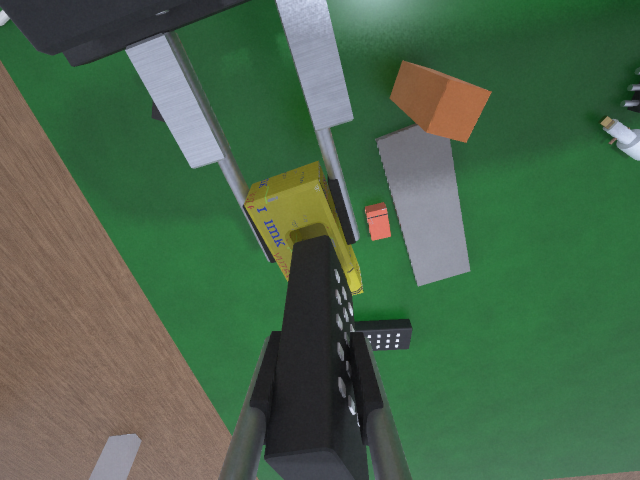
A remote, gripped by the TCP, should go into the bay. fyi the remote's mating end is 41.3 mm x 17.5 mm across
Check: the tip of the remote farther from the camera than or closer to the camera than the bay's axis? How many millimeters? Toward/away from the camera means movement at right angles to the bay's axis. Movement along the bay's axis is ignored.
closer, 3.6 mm
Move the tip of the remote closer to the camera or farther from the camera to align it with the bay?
farther
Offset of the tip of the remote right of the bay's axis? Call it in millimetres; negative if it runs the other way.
2.2
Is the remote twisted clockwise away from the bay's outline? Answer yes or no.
Yes
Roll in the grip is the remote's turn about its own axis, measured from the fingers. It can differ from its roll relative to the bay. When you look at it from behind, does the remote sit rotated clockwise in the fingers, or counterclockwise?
counterclockwise
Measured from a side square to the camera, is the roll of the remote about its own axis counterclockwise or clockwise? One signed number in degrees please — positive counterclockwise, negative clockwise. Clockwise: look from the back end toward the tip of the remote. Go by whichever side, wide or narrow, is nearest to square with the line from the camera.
18.2
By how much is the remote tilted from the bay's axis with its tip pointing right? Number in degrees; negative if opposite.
0.6
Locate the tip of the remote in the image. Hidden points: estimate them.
x=324, y=271
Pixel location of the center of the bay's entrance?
x=319, y=261
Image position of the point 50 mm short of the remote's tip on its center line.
x=323, y=366
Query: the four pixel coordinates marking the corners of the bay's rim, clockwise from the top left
x=287, y=234, x=322, y=223, x=348, y=285, x=317, y=293
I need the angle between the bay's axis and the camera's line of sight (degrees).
38.6°
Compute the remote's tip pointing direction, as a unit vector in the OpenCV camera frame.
[0.01, -0.58, 0.81]
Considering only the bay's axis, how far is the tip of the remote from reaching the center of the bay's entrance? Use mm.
12.6 mm
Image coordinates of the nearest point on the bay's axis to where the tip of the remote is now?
x=319, y=277
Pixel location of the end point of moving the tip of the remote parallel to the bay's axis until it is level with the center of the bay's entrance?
x=324, y=255
